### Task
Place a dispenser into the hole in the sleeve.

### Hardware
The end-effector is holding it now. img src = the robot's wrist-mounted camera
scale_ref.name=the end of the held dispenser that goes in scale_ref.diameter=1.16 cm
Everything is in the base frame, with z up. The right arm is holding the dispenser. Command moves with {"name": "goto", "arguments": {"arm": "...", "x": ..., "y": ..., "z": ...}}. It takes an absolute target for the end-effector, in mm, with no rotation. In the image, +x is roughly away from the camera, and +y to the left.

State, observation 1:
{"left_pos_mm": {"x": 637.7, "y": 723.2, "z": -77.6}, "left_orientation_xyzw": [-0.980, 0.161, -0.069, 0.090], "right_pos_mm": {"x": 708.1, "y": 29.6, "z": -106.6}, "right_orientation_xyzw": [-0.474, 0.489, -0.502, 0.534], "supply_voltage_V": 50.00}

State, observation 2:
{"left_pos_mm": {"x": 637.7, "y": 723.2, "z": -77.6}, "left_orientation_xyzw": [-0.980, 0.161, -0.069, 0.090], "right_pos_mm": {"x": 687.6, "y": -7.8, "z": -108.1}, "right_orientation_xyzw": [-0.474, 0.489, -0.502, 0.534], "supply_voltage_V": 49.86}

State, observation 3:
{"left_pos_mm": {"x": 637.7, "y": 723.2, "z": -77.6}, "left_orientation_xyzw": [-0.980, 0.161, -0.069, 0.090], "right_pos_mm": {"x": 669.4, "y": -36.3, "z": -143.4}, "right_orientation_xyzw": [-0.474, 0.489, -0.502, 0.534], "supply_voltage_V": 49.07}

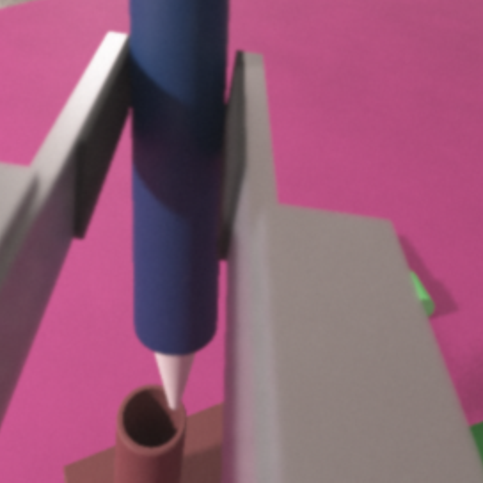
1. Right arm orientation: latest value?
[-0.474, 0.489, -0.502, 0.534]

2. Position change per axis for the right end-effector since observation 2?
{"x": -18.2, "y": -28.5, "z": -35.3}

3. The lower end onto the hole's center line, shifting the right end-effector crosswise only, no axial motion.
{"name": "goto", "arguments": {"arm": "right", "x": 669.9, "y": -31.3, "z": -143.4}}
